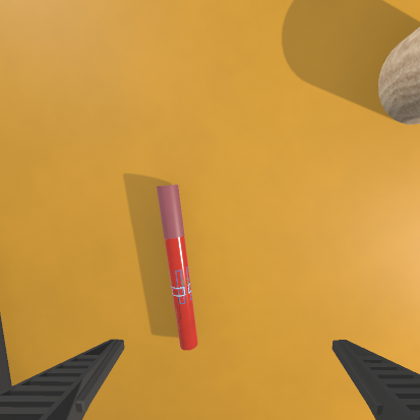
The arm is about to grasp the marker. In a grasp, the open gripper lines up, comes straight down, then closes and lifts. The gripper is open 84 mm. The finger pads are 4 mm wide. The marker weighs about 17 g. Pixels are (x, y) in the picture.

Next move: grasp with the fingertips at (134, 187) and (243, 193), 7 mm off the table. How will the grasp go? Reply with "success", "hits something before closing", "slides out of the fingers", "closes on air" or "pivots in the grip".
success
